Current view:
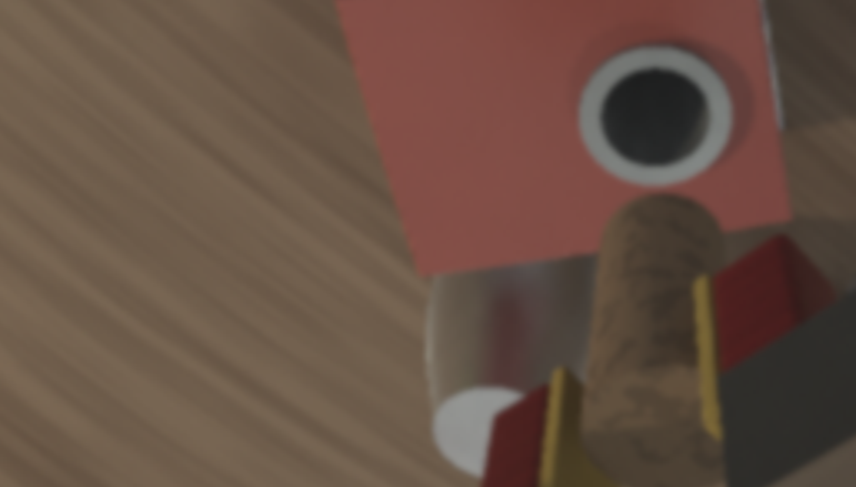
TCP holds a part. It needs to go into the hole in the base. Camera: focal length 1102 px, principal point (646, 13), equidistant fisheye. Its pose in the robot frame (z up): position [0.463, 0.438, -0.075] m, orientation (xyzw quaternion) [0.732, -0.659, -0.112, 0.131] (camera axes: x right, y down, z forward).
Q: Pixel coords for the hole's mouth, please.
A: (655, 118)

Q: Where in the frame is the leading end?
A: (662, 246)

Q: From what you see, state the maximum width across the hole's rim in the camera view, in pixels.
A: 111 px

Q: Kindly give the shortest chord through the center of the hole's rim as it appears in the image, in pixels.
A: 99 px

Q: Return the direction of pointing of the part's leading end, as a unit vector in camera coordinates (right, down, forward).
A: [-0.01, -0.34, 0.94]

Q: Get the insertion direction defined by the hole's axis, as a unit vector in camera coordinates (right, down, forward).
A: [-0.01, -0.34, 0.94]

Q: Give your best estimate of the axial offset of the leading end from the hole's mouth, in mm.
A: 40.5 mm

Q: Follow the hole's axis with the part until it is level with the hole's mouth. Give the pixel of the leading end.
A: (657, 117)

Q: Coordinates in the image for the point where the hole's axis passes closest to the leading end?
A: (660, 247)

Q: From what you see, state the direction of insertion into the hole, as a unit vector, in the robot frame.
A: [0.00, 0.00, -1.00]

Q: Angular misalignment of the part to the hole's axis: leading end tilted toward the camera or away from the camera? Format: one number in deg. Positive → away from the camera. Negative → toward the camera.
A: 0.0

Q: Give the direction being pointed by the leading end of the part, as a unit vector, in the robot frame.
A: [0.00, 0.00, -1.00]

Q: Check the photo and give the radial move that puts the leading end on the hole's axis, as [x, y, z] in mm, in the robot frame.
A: [-0.1, 0.3, 0.0]

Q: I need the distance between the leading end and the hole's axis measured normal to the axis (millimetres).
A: 0.3 mm
